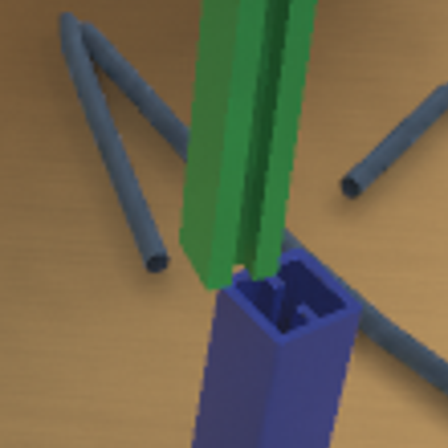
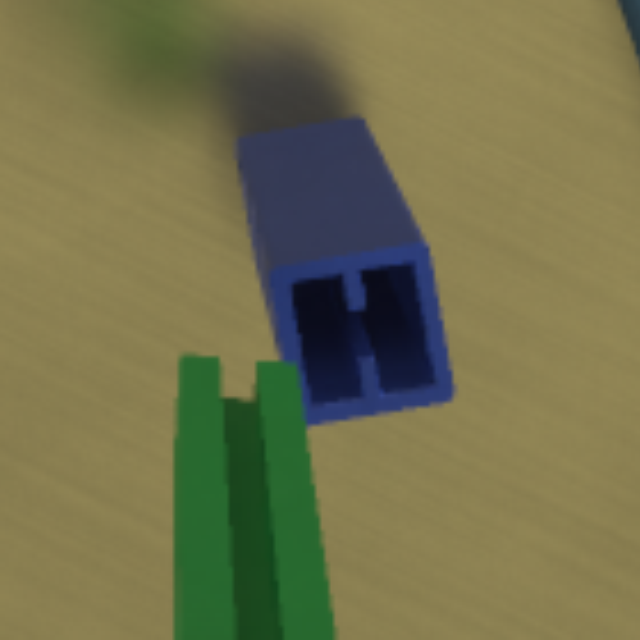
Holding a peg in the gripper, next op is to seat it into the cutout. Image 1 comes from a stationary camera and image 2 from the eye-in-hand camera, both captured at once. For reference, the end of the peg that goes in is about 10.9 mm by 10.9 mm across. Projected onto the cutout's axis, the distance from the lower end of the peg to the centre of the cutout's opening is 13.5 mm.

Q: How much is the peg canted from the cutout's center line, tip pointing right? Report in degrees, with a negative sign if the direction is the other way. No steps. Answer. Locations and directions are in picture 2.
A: 2.8
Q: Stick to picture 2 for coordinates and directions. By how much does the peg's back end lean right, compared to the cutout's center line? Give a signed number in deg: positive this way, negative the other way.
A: -2.8
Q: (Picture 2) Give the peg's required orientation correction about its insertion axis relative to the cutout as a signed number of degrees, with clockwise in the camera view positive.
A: -13.4°
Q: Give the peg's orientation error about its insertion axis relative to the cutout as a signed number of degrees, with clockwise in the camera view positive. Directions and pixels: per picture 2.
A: 13.4°
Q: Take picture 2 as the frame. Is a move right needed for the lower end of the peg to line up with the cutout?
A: Yes
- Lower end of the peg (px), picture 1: (227, 258)
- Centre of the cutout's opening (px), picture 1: (290, 294)
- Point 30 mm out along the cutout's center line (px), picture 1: (321, 138)
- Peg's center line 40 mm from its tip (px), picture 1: (254, 35)
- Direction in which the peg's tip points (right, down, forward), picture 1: [0.03, 0.62, 0.78]
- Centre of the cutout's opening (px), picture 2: (362, 334)
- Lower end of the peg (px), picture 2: (234, 416)
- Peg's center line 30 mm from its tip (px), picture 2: (245, 579)
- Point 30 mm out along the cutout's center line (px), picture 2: (410, 468)
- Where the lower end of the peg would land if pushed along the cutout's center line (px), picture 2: (224, 359)
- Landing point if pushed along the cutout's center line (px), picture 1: (216, 326)
